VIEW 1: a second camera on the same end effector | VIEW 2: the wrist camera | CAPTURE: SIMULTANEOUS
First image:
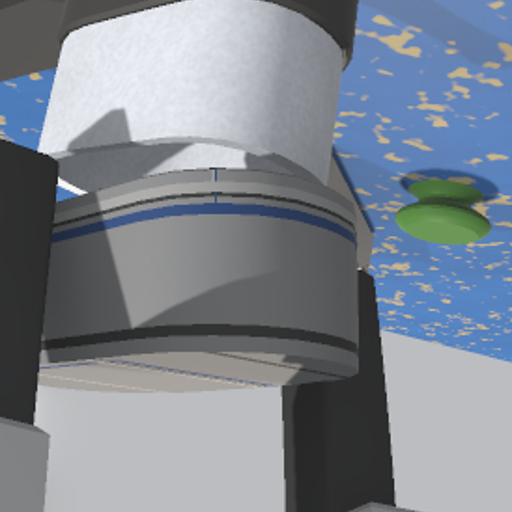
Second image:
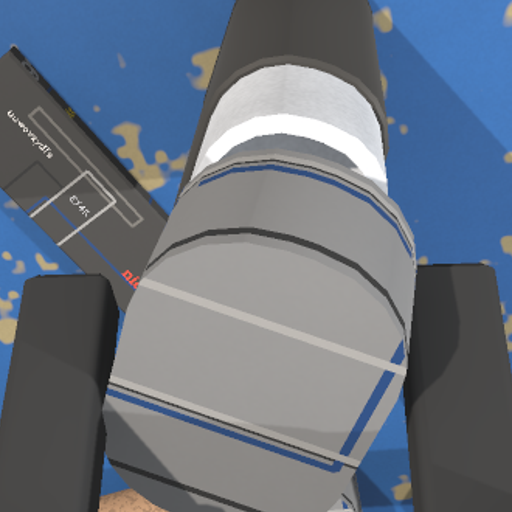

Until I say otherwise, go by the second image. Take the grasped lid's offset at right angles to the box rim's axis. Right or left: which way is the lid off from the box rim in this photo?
It's off to the right.
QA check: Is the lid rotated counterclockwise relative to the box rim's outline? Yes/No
Yes
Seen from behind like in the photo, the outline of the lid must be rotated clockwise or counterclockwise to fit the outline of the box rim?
clockwise
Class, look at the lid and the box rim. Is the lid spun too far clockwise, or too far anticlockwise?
anticlockwise
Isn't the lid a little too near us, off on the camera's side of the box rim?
No
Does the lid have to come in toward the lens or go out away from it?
in
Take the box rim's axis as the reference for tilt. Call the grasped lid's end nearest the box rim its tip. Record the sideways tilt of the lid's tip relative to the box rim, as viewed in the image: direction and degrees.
Right, 6.7°
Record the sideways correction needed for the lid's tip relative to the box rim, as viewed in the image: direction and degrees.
Left, 6.7°
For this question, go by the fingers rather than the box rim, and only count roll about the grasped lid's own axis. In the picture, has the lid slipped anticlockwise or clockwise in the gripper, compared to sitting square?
clockwise
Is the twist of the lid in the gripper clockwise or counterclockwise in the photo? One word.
clockwise
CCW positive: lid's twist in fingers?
-18.7°
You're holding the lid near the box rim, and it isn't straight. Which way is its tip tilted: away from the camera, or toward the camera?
toward
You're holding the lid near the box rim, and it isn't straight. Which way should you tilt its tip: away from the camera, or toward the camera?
away
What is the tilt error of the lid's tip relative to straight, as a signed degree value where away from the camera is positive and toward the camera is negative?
-6.4°
